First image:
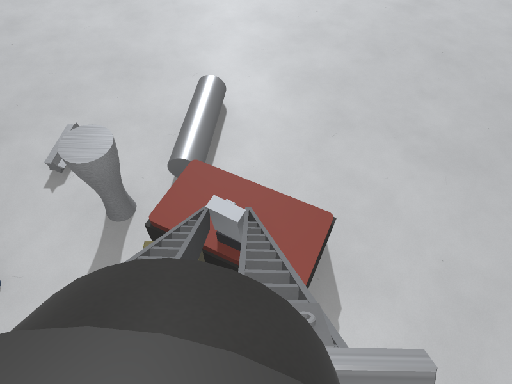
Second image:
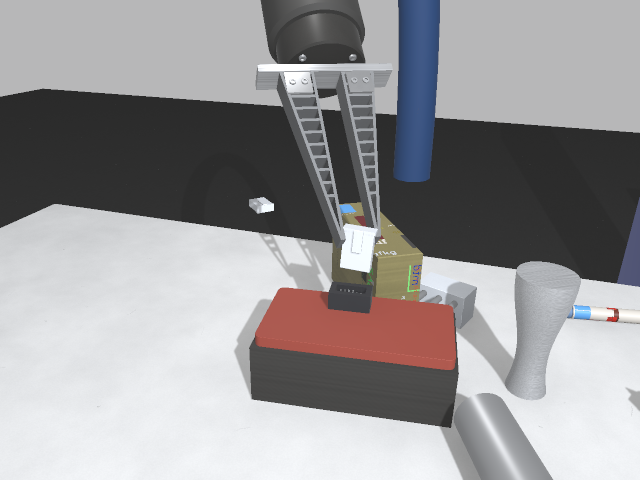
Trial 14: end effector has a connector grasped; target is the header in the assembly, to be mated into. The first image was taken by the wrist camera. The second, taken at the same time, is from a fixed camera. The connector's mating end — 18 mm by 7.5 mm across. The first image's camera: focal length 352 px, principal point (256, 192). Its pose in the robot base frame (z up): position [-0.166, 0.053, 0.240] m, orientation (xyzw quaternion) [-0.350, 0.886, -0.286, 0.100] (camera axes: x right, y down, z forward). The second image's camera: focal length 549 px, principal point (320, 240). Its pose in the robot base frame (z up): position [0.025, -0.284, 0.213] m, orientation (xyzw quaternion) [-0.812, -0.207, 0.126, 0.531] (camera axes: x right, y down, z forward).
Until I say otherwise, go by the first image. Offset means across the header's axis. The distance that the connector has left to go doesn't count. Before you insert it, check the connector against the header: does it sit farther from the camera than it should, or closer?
Closer

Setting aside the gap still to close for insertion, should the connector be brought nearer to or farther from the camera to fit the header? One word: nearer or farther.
farther

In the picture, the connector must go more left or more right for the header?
More right

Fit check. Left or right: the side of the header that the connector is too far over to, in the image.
Left

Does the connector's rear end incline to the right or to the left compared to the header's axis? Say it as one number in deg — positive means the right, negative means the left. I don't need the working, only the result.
-5

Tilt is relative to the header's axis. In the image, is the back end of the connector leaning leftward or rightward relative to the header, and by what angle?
Leftward, 5°

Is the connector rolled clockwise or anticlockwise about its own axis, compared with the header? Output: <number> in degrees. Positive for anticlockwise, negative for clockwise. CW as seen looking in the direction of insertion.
-4

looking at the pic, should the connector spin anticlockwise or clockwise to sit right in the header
anticlockwise

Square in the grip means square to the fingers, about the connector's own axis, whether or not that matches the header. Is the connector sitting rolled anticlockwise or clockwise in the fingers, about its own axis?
clockwise
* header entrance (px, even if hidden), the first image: (240, 230)
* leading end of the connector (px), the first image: (231, 231)
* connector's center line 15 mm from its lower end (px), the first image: (228, 218)
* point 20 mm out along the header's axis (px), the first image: (239, 213)
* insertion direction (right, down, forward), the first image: [-0.02, 0.58, 0.82]
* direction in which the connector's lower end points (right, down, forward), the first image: [0.07, 0.55, 0.84]
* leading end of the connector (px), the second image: (355, 268)
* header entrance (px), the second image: (350, 289)
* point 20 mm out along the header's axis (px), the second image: (352, 259)
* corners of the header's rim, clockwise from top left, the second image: (336, 284), (366, 287), (365, 293), (334, 290)
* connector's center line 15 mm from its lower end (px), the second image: (358, 245)
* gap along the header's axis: 10.5 mm
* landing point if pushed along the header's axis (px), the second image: (354, 283)
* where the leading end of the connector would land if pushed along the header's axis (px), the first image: (232, 239)

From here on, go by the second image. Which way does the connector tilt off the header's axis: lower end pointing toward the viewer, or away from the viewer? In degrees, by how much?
4° toward
